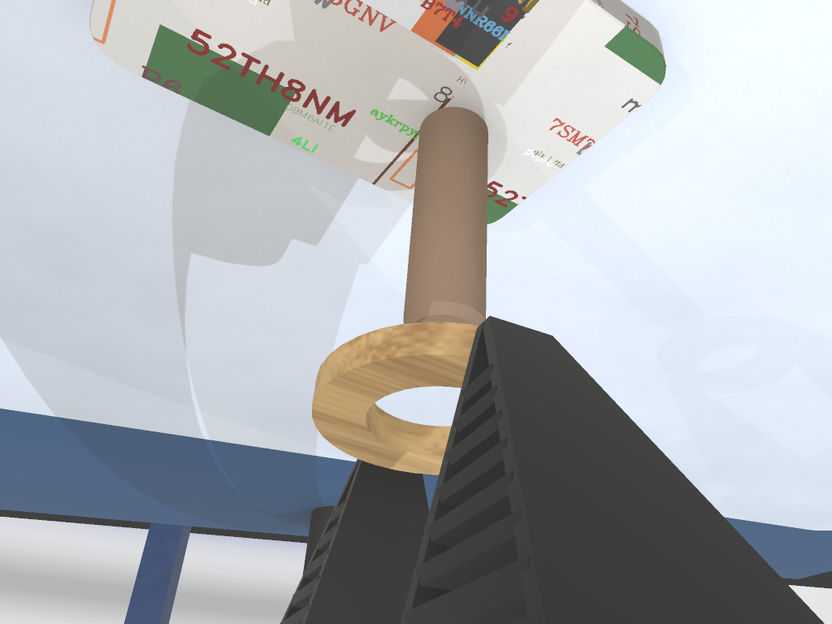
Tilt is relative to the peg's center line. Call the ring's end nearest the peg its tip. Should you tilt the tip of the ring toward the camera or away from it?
toward
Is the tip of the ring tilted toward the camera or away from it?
away
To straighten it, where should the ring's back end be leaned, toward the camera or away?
It should be leaned away from the camera.
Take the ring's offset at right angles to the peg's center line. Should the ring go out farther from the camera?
Yes
